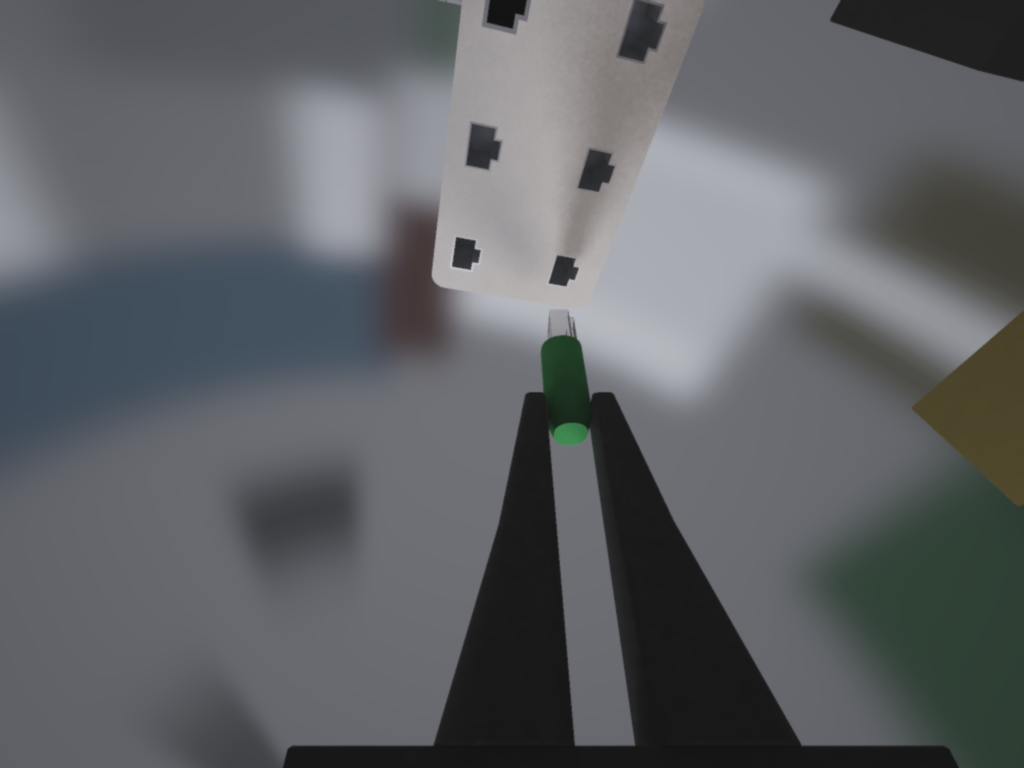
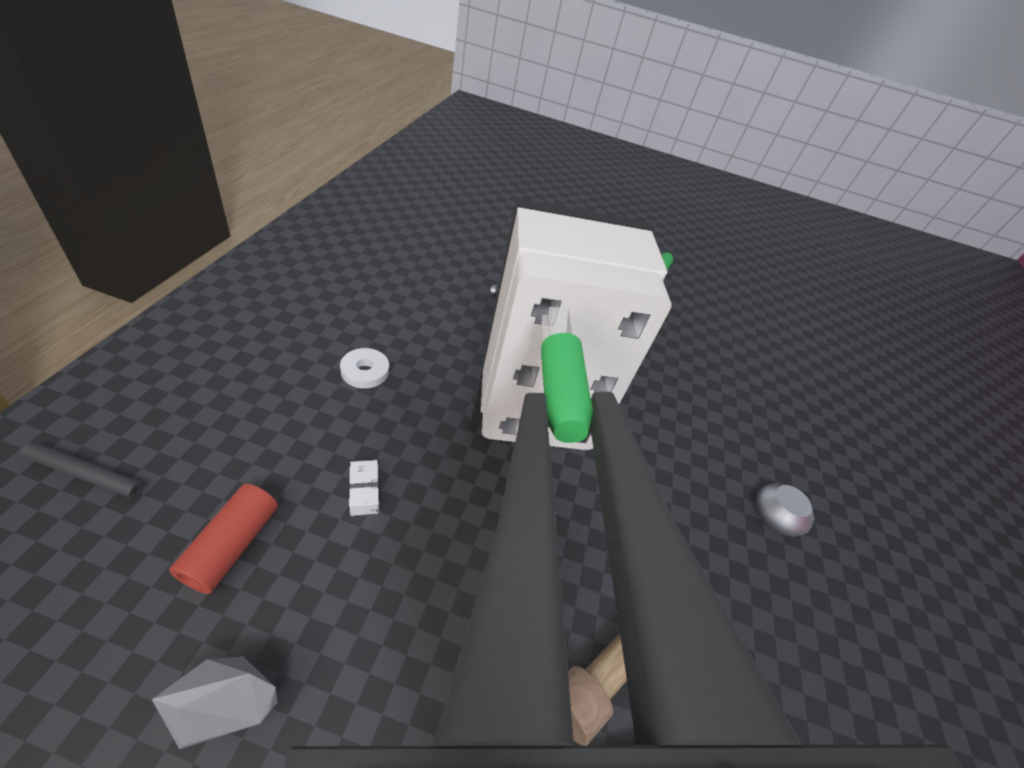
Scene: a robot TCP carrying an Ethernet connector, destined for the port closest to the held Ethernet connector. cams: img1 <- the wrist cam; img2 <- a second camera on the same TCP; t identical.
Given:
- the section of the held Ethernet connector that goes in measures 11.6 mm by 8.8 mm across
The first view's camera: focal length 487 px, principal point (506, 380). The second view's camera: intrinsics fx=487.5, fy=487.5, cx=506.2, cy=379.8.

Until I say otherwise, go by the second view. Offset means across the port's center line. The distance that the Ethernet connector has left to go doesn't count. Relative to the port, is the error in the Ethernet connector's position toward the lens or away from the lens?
Toward the lens
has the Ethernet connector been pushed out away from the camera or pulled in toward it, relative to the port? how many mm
pulled in toward the camera, 9.8 mm
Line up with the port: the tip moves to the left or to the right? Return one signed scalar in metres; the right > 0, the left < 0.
-0.0034
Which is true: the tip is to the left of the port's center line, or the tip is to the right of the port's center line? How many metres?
Right, 0.0034 m
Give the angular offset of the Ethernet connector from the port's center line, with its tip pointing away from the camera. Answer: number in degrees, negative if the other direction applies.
+1
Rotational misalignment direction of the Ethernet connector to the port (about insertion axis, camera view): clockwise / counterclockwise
counterclockwise
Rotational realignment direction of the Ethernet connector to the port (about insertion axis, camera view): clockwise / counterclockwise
clockwise
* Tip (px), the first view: (557, 322)
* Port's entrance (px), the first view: (561, 271)
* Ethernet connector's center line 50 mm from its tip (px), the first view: (570, 433)
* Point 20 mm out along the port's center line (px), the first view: (567, 303)
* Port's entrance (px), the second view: (547, 312)
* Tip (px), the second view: (557, 319)
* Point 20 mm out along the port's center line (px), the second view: (550, 346)
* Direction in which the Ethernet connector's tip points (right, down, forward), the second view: [0.00, -0.71, 0.70]
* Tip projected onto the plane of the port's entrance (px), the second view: (554, 290)
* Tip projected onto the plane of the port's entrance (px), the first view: (554, 294)
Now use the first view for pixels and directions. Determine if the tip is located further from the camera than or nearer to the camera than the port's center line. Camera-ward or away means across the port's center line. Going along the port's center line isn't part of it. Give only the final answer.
Further
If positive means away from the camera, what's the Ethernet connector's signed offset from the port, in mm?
+9.5 mm
